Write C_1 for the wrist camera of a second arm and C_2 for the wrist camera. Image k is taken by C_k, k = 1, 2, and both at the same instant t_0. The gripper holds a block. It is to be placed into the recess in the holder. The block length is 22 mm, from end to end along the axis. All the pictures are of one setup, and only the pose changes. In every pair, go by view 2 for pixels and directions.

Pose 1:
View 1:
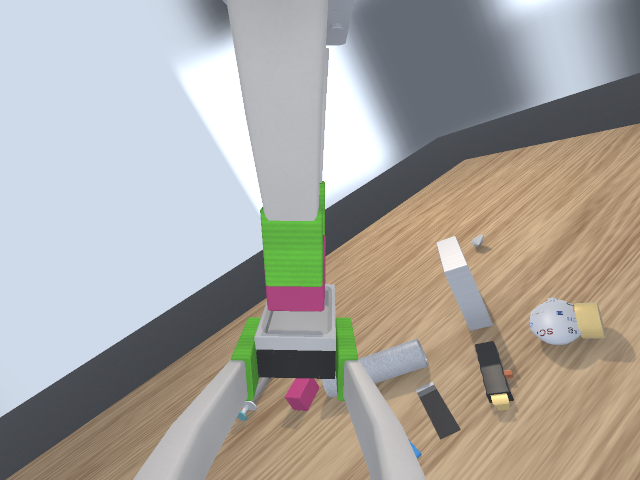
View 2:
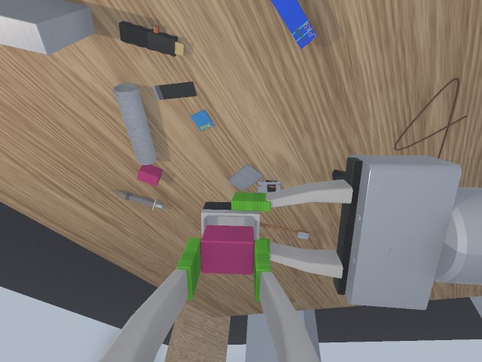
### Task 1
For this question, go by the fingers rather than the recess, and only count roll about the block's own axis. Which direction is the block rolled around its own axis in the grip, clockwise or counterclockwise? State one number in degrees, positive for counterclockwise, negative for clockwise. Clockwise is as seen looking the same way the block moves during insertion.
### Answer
0
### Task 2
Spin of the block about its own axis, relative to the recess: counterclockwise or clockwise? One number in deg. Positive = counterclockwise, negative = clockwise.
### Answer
0
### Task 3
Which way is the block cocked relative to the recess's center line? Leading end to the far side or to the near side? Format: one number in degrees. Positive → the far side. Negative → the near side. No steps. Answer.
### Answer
0
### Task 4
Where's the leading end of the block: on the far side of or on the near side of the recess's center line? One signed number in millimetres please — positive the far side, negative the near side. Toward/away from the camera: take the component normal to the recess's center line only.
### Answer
0.0
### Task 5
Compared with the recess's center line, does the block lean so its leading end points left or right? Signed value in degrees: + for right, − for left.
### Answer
0
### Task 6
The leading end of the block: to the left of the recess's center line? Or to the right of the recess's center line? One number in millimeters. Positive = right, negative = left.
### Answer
0.0

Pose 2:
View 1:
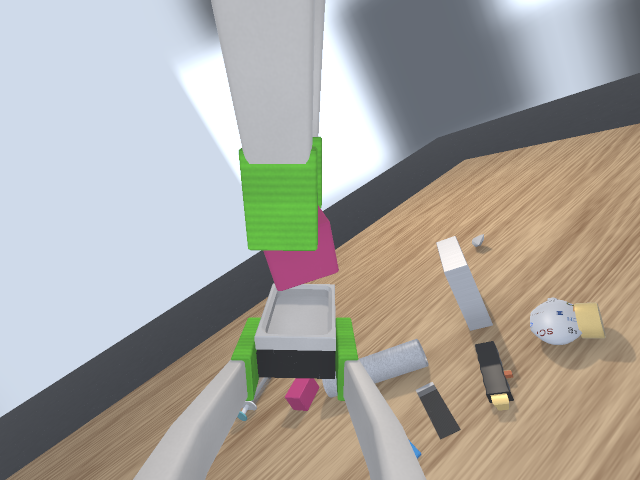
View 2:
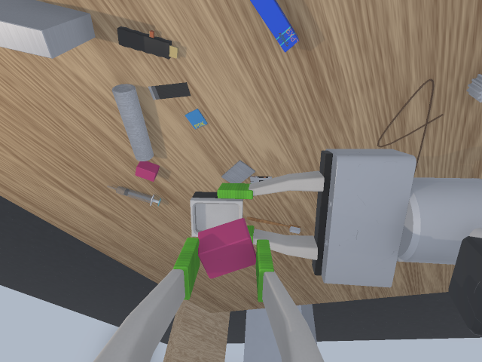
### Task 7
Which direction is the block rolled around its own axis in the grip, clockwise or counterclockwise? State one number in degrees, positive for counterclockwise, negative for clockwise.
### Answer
16
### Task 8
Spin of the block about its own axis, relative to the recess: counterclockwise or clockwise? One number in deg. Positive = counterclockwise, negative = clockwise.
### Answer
17
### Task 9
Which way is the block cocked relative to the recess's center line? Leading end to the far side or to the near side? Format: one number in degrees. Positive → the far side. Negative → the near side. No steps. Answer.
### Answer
-8
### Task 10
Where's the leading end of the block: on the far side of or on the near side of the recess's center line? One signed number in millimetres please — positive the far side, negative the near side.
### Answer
-3.6
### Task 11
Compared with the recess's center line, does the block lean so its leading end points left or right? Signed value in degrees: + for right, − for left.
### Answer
-13
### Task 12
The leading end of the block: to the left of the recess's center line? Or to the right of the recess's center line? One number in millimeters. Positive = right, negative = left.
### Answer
9.6

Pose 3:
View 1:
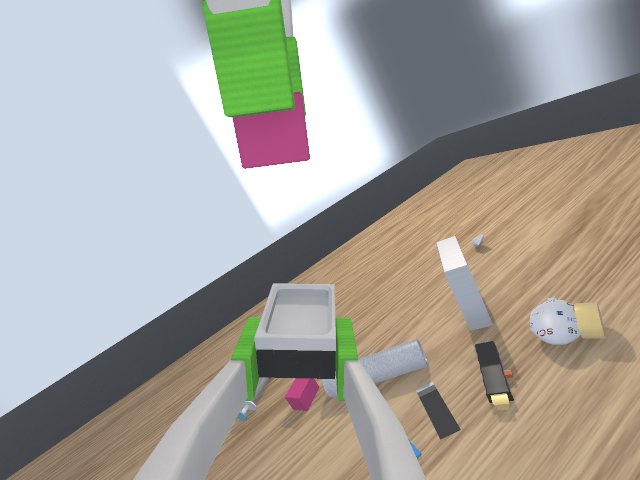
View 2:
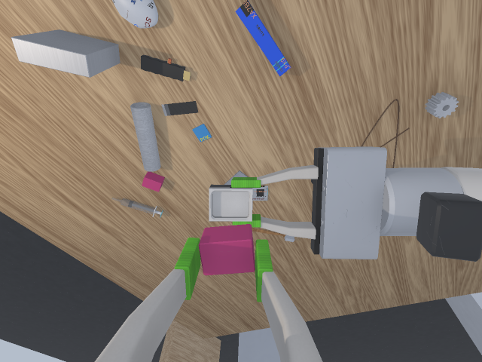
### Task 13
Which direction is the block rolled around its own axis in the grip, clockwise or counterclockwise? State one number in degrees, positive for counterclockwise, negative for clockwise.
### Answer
7
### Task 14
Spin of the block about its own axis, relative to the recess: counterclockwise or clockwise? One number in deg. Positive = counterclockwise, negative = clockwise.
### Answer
7
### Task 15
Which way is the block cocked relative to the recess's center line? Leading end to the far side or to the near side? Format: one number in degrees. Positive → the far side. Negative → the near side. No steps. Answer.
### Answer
-7
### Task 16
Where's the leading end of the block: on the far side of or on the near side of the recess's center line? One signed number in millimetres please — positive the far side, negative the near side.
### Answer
6.6
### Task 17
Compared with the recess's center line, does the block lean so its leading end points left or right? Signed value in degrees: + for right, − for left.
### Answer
3
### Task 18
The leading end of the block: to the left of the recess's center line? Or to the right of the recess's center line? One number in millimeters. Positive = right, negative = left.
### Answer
0.0
